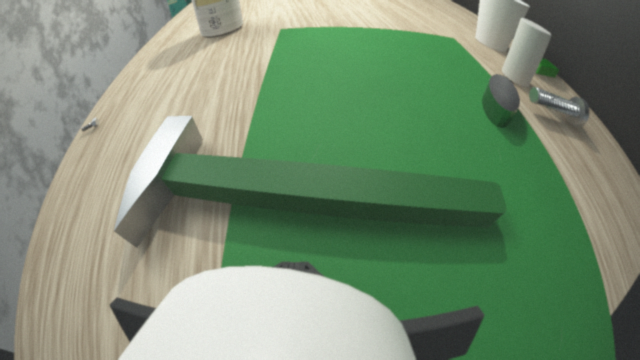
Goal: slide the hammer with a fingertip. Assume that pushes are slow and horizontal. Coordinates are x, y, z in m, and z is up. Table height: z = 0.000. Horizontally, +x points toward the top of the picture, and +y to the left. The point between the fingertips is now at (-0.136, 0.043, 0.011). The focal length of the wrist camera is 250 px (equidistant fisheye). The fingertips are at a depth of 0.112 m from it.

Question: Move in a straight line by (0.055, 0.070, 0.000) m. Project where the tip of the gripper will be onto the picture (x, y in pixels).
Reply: (192, 174)

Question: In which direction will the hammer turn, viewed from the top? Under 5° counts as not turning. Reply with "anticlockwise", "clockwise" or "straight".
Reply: anticlockwise

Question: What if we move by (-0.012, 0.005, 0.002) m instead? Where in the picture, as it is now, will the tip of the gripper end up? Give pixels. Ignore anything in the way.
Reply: (282, 288)

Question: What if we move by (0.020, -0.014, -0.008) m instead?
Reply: (325, 233)

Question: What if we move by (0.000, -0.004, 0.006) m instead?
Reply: (302, 261)

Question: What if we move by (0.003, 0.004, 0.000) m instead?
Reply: (287, 258)

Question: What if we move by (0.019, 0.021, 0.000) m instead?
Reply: (257, 228)
